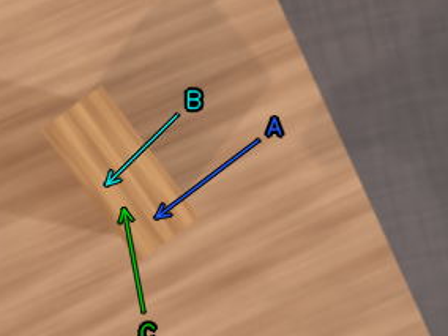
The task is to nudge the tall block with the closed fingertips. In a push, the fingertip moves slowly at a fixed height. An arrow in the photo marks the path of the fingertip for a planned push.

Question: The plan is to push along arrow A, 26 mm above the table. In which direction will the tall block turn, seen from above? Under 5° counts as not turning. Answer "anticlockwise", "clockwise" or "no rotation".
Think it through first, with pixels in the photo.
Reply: The push goes from (258, 140) to (156, 217).
In the photo, it goes mostly left.
The center of mass is at (118, 172).
The push's line passes below the center of mass.
Pushing left, below the center of mass, turns it clockwise.
Answer: clockwise
